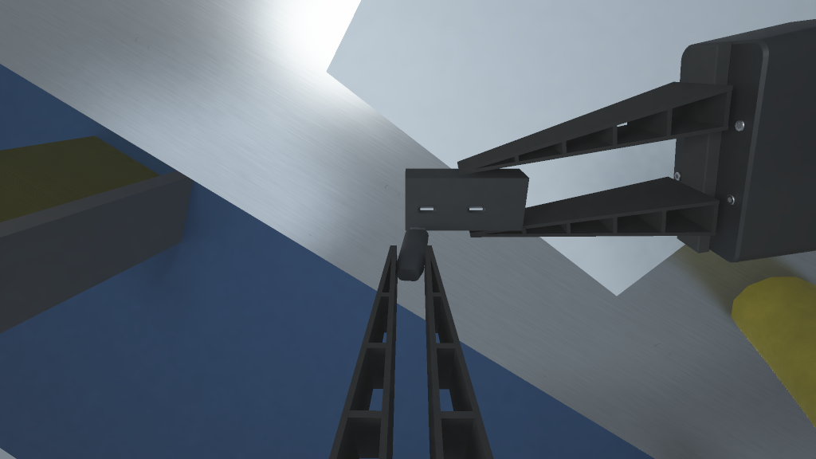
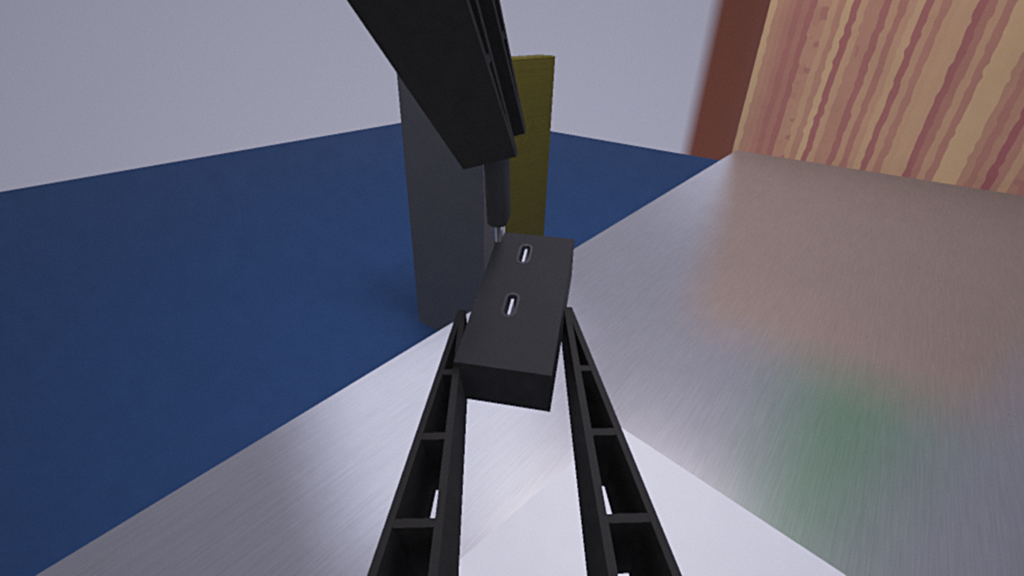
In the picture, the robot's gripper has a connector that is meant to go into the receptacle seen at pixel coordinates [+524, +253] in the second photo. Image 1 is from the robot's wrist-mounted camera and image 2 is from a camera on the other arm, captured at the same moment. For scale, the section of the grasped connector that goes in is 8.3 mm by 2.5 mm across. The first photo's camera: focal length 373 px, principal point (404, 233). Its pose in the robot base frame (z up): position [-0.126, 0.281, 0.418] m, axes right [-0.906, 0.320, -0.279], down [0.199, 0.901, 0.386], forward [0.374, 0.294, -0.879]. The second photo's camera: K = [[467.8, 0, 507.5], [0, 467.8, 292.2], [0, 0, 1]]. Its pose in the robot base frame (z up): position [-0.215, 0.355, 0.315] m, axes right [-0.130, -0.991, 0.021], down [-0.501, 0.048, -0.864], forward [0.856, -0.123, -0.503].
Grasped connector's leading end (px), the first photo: (418, 229)
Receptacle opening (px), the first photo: (426, 209)
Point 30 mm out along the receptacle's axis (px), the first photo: (429, 234)
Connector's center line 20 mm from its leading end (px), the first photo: (414, 247)
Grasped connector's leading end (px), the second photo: (499, 236)
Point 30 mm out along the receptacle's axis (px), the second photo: (523, 178)
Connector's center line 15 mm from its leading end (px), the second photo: (498, 198)
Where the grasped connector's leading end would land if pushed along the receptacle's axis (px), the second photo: (500, 243)
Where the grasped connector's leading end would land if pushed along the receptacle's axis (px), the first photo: (417, 227)

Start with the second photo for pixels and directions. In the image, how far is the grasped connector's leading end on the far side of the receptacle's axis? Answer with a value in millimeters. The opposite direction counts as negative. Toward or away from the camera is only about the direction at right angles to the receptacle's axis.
6.5

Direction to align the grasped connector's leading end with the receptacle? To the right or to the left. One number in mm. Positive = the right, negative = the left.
8.5

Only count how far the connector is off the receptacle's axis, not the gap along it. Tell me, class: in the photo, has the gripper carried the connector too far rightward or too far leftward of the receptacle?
It has carried it too far leftward.

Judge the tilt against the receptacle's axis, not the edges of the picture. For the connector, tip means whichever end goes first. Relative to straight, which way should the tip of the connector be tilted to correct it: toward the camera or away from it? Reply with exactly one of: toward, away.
away

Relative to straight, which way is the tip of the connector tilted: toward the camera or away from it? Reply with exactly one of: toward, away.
toward

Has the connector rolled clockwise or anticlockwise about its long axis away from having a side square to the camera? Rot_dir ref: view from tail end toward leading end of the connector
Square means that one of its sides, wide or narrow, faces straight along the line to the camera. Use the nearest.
Clockwise

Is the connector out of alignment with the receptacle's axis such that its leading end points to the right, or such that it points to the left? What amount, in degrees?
1° left
